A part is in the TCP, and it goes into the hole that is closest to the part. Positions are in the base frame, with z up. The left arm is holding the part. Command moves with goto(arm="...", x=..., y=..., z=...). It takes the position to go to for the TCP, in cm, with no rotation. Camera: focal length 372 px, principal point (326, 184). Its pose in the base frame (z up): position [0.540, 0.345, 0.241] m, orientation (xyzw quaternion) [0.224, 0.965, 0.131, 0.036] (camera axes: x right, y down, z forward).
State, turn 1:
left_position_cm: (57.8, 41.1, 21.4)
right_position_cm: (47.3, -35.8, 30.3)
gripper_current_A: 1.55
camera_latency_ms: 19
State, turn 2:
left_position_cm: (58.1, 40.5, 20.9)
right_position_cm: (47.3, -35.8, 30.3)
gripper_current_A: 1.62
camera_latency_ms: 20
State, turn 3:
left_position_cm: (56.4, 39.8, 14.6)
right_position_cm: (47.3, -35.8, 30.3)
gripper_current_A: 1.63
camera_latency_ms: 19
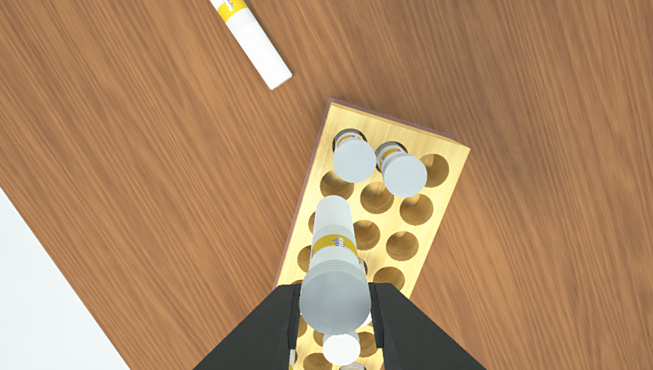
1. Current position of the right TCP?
(47.3, -35.8, 30.3)
